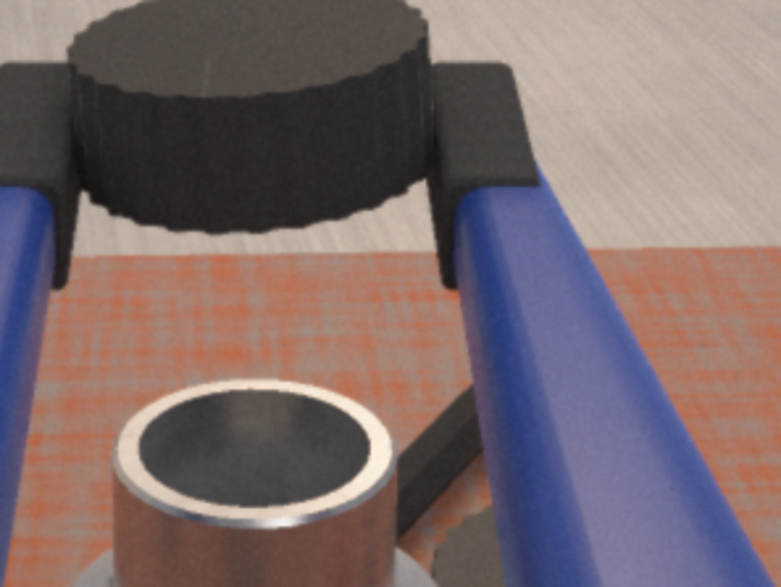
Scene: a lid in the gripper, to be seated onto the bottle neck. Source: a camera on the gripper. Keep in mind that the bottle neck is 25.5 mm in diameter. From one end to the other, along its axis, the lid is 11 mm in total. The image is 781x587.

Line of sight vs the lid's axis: 69°
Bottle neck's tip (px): (254, 445)
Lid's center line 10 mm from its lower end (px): (248, 51)
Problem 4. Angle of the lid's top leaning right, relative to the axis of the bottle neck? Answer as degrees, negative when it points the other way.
-4
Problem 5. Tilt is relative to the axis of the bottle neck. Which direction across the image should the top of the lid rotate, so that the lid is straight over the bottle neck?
Right
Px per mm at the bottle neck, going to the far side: 5.7
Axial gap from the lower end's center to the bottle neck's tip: 27 mm
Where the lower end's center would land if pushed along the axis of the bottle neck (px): (257, 445)
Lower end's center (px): (257, 161)
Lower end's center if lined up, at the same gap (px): (254, 160)
